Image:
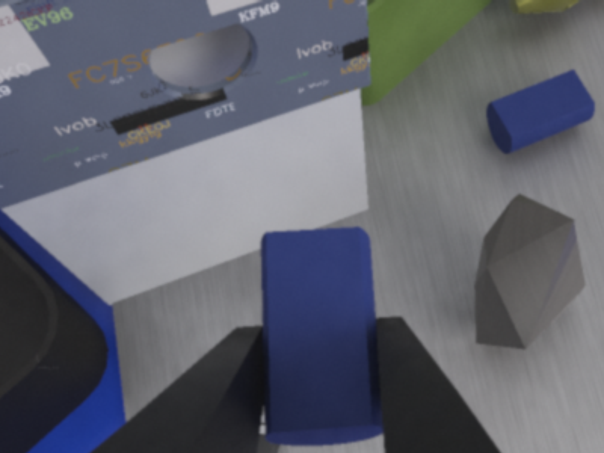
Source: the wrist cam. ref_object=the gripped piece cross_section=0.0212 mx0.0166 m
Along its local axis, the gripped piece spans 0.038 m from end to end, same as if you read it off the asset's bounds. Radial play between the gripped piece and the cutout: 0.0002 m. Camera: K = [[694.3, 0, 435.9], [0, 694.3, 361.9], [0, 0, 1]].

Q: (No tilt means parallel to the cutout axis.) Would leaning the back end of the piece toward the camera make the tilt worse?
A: Yes
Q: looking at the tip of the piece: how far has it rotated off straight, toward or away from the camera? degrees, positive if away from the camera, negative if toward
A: +1.9°
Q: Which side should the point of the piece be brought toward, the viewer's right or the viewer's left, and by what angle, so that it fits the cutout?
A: The viewer's left, 18.7°
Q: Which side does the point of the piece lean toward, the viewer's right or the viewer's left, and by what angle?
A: The viewer's right, 18.7°
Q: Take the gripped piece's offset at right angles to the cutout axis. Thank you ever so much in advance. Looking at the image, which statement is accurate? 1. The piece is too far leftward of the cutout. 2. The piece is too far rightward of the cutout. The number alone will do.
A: 2
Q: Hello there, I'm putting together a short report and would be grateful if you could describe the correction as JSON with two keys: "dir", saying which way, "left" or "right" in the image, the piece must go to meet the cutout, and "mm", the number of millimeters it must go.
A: {"dir": "left", "mm": 6.4}
